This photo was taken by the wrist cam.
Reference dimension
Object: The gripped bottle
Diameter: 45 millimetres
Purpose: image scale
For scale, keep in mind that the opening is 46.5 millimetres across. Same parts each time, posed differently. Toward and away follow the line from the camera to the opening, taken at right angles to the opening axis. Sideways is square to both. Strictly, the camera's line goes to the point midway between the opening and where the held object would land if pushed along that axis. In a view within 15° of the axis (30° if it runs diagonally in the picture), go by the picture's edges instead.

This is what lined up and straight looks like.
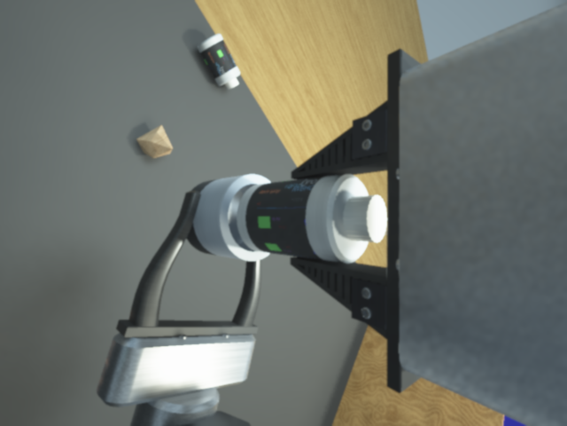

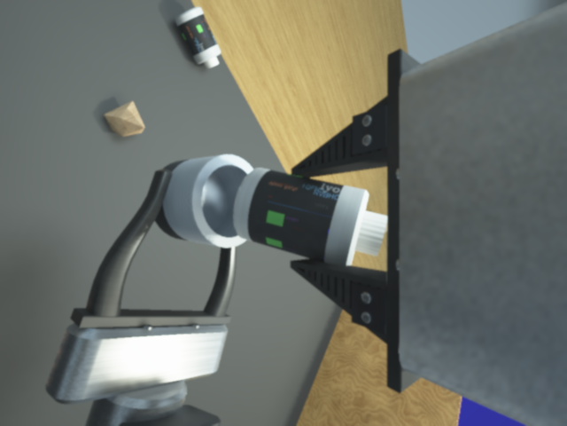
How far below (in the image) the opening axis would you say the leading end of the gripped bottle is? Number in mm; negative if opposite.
1
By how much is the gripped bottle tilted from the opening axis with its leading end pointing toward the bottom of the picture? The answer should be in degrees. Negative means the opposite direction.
-12
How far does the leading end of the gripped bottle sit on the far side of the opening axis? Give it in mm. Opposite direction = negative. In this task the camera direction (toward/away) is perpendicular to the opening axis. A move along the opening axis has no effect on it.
4
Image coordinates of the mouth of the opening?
(232, 201)

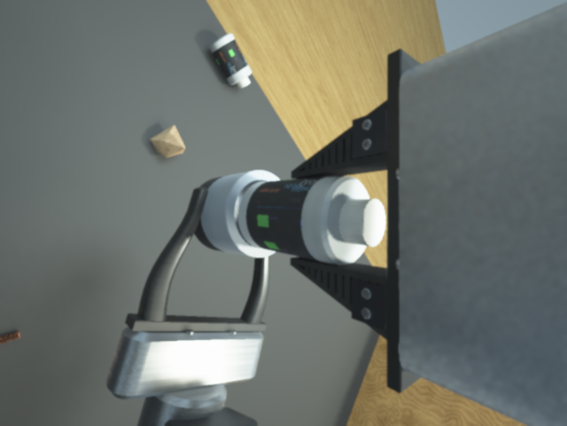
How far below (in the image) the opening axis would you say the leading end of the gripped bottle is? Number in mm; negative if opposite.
1
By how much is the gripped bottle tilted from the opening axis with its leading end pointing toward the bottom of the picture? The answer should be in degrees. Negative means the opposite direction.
-3
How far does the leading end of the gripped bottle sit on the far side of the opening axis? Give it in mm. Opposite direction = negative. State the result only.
0
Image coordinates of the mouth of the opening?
(262, 213)

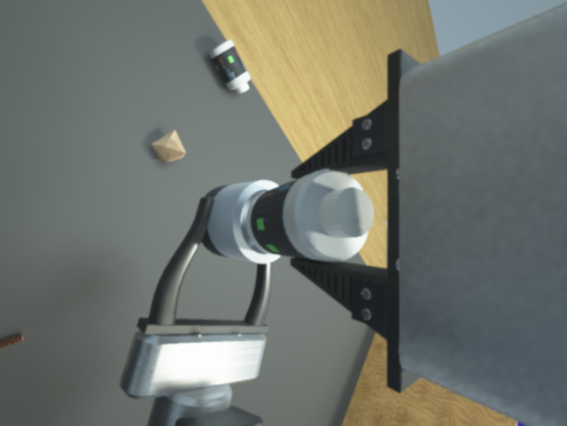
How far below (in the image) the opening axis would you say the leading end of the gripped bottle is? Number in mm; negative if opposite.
0
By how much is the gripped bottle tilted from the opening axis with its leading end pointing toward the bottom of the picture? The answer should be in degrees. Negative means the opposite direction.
4
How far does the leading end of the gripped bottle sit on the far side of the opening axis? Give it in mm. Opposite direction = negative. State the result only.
1
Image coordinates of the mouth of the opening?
(266, 221)

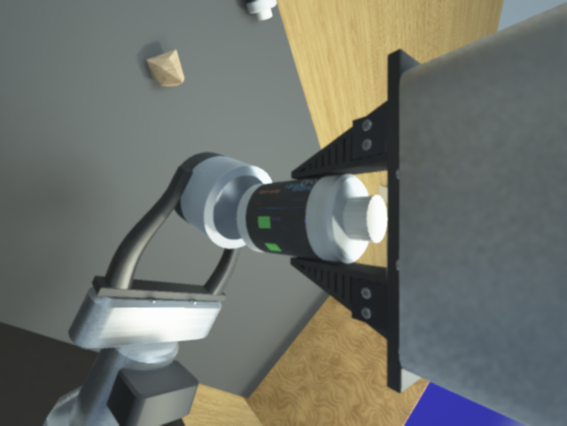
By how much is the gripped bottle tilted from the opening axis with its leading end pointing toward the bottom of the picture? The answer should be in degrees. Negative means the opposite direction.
18
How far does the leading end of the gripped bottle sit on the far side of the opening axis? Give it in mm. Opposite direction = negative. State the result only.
7
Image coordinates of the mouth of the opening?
(243, 208)

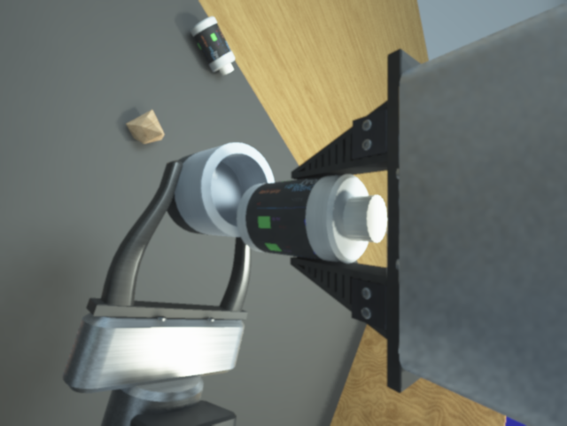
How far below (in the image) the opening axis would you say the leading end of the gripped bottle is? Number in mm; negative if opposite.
18
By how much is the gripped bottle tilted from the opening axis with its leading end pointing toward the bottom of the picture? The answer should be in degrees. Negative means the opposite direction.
0
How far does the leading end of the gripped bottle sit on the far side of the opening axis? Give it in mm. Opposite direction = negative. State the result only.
15
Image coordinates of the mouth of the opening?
(242, 190)

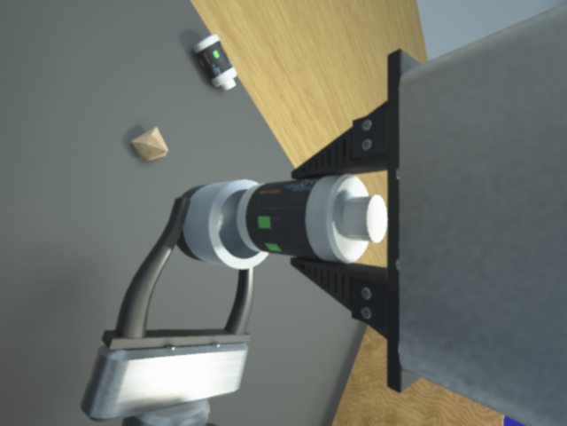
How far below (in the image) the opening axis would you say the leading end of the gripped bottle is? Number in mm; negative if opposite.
-4
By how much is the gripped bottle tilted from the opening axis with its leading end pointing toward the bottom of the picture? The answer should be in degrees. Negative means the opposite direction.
0
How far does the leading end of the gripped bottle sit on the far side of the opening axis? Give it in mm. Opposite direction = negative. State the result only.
7
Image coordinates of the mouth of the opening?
(247, 224)

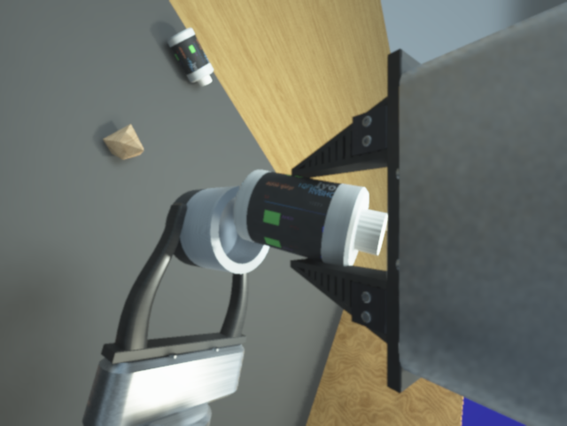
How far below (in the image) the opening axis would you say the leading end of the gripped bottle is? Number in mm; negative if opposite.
-16
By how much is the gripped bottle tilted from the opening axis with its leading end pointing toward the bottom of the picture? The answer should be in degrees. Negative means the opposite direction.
-12
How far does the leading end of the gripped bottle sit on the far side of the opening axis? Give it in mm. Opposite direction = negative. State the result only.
-5
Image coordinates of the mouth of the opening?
(245, 229)
